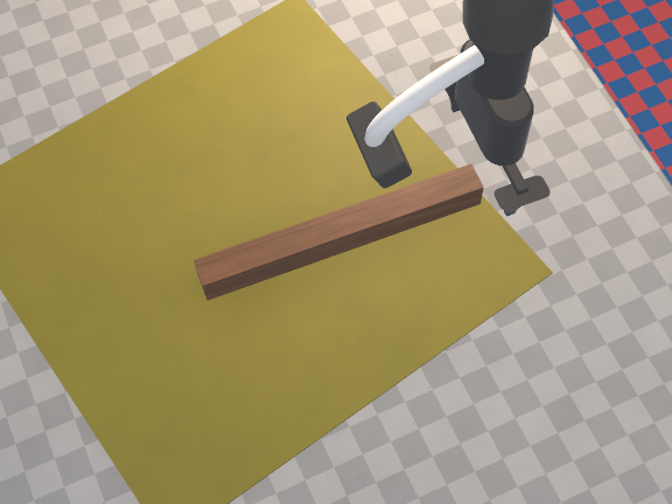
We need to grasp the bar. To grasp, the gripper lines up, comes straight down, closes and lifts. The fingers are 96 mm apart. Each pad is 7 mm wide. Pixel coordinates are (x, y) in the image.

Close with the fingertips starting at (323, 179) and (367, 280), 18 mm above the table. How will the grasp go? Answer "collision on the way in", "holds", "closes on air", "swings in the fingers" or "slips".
holds
